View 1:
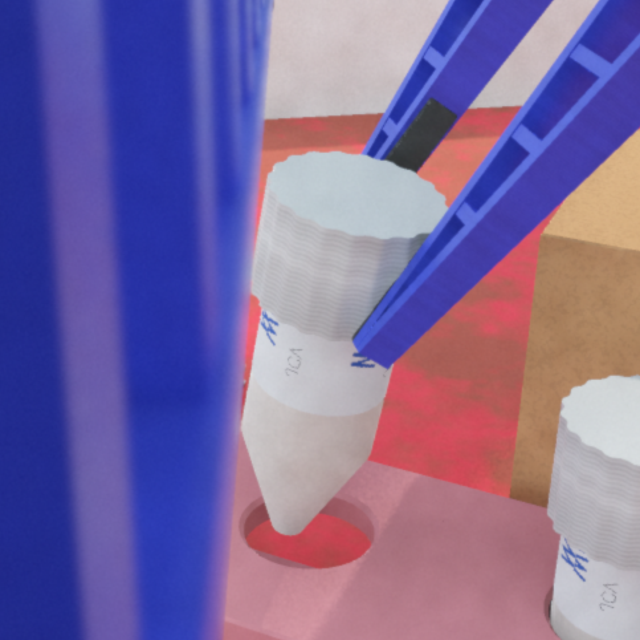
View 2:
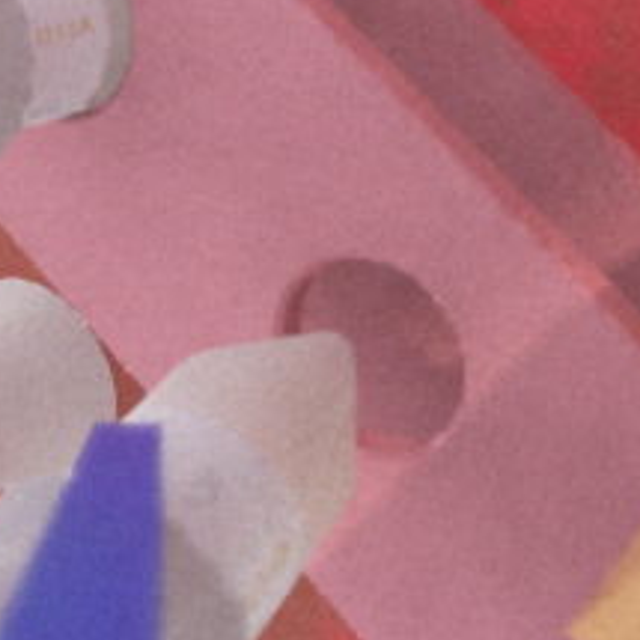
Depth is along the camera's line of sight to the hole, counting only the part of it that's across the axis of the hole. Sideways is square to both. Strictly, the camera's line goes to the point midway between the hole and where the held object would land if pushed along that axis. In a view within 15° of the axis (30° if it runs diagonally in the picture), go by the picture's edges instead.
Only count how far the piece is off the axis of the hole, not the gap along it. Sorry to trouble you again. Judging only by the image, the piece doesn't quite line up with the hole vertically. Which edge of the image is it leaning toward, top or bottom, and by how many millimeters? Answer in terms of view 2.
Top, 2.0 mm
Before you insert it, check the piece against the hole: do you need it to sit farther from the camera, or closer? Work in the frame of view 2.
Closer
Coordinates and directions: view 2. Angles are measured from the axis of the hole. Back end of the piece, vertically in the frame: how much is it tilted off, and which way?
10°, down
